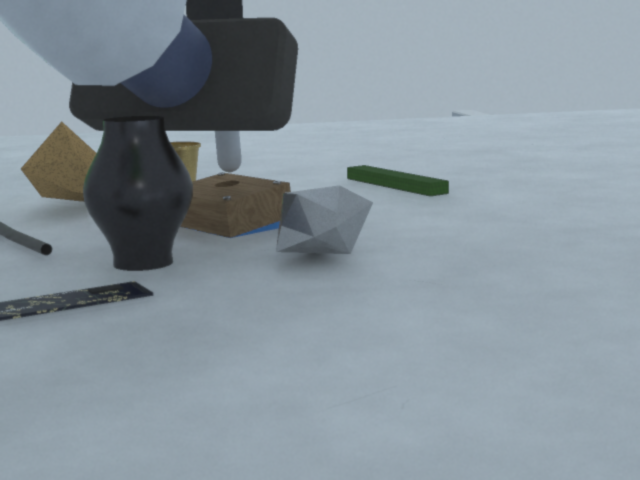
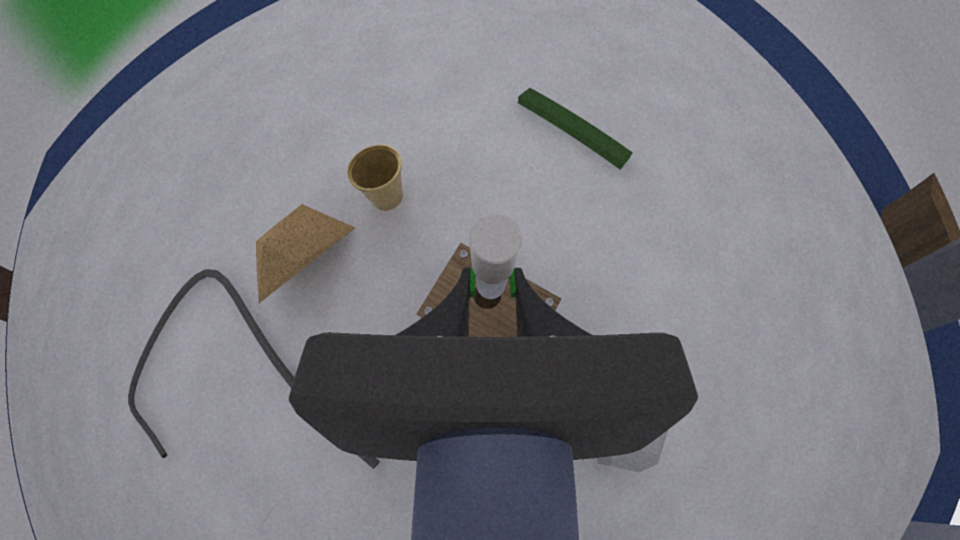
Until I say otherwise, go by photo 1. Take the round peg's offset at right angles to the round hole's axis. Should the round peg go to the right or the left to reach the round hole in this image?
The left

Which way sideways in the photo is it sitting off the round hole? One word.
right

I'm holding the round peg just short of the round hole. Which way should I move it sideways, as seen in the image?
Left.

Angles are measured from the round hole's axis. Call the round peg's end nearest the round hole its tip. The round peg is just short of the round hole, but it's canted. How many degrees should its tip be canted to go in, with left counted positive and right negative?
-3°

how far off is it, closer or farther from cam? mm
farther, 2.0 mm

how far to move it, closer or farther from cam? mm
closer, 2.0 mm
